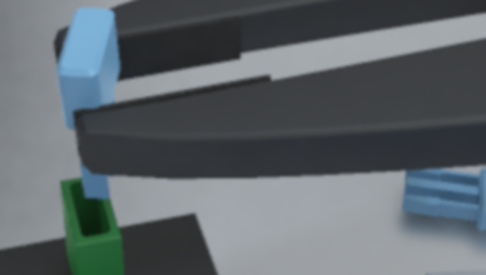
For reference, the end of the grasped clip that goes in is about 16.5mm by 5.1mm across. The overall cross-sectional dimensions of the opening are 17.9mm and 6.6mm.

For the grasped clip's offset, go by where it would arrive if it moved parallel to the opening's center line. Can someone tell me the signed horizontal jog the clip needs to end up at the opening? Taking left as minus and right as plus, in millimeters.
-4 mm

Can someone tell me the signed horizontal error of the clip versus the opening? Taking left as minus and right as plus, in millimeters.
+4 mm

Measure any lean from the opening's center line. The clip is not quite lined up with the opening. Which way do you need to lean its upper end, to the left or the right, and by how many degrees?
To the right, 2°

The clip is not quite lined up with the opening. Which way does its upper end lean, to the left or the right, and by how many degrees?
To the left, 2°

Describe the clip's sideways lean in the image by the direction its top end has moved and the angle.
Left, 2°

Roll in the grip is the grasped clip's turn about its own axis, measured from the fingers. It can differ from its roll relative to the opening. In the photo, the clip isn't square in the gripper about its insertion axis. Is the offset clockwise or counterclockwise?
Clockwise

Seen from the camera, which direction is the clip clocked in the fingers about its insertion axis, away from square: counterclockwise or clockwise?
clockwise

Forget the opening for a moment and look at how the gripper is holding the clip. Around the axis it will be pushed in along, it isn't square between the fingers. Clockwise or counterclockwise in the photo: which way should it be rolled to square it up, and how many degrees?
counterclockwise, 21 degrees

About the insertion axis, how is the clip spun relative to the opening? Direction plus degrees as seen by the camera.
CW 21°

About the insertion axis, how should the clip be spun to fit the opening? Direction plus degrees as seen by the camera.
CCW 21°

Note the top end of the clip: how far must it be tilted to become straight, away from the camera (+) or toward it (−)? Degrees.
4°

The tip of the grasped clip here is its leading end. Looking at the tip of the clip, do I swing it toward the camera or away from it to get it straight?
Toward

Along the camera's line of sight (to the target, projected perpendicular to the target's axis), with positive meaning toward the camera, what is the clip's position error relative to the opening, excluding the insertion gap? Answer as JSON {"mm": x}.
{"mm": 2}

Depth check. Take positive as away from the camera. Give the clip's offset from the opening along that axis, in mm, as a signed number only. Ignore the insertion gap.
-2

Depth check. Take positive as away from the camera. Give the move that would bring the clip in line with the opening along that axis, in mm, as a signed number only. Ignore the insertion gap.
+2
